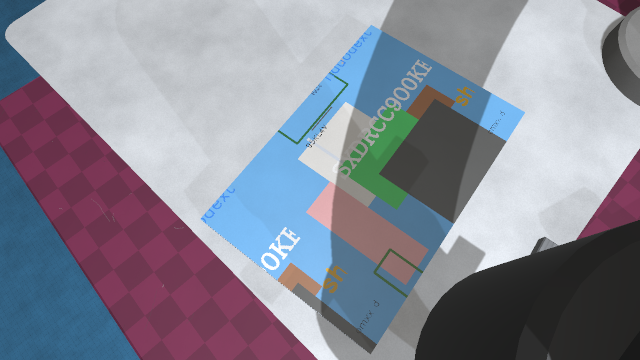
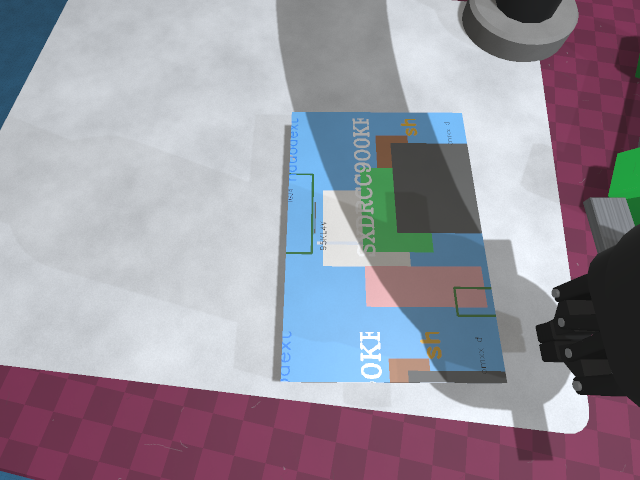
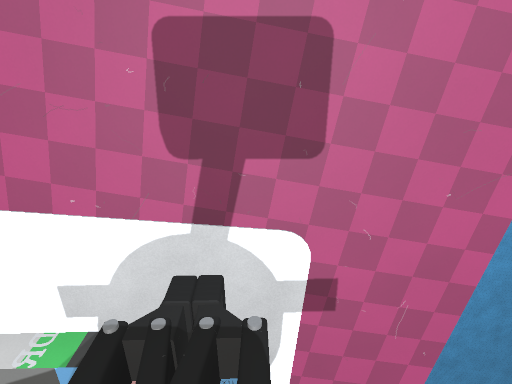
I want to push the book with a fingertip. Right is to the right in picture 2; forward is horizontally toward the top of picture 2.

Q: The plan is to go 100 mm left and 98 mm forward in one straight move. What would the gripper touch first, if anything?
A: The book
